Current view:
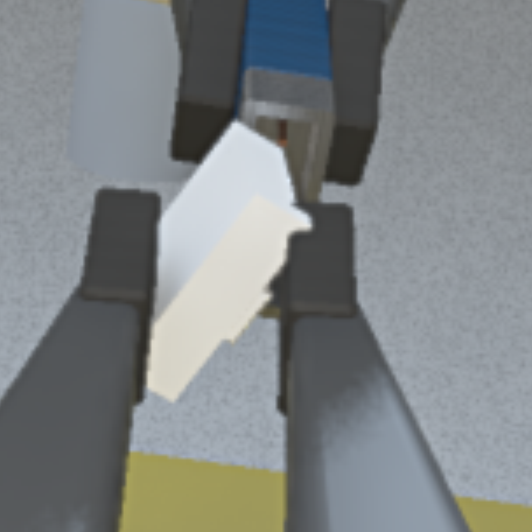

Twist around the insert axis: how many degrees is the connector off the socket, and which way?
26.7°, clockwise
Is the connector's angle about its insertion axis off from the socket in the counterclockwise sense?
No.
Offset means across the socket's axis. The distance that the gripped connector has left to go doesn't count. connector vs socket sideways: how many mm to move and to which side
6.4 mm, right
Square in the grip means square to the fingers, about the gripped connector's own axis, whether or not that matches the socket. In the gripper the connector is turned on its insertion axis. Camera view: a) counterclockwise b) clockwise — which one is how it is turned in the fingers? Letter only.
b
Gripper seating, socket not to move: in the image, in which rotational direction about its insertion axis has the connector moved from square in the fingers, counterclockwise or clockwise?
Clockwise
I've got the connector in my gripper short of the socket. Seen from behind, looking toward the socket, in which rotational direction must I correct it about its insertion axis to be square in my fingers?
Counter-clockwise
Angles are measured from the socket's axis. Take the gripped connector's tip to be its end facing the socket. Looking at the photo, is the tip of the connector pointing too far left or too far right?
It's pointing too far left.
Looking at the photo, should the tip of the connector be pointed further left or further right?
It should be pointed further right.
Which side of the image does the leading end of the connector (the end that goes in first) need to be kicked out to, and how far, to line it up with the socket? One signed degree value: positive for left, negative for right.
-6.1°
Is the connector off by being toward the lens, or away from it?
Toward the lens, 1.0 mm.
